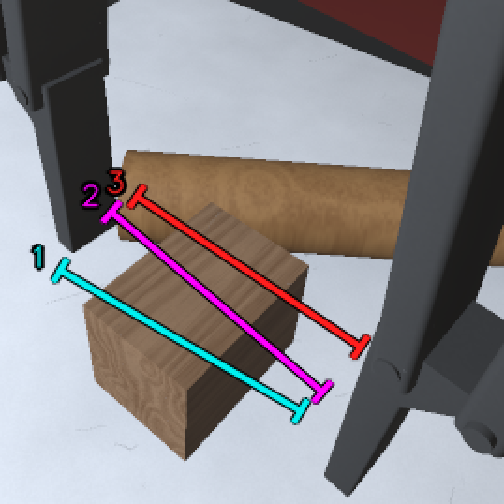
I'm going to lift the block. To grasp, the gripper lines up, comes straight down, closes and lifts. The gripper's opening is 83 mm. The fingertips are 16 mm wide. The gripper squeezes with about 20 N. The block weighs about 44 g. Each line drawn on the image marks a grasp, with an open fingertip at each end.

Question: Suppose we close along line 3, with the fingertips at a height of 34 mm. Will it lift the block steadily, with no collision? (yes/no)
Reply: yes
